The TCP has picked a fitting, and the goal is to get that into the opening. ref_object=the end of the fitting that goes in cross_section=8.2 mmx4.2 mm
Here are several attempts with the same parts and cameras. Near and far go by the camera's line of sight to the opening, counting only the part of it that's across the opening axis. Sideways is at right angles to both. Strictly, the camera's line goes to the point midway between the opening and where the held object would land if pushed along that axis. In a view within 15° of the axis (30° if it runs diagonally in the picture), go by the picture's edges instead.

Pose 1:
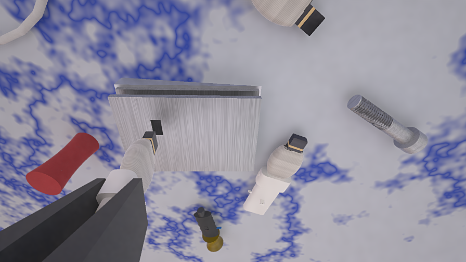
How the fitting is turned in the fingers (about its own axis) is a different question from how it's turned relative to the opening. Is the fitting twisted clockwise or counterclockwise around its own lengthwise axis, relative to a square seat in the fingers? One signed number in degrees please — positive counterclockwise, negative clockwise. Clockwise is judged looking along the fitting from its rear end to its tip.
0

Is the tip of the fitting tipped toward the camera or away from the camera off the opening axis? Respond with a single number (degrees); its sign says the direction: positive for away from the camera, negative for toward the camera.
0

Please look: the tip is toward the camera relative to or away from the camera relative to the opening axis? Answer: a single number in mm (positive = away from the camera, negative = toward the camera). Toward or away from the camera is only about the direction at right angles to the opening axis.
0.0
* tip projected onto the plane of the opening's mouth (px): [156, 127]

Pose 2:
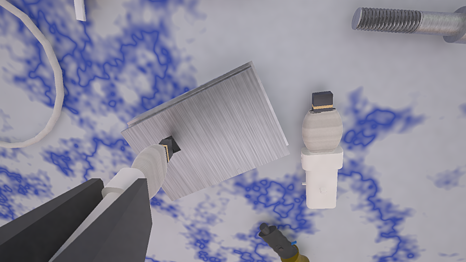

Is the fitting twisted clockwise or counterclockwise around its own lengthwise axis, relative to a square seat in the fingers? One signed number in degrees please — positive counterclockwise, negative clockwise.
0

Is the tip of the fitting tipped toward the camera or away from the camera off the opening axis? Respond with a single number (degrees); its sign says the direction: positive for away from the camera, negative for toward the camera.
-6

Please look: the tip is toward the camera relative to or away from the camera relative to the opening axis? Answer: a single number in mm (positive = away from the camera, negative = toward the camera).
-0.8
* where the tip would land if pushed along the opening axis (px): [170, 142]
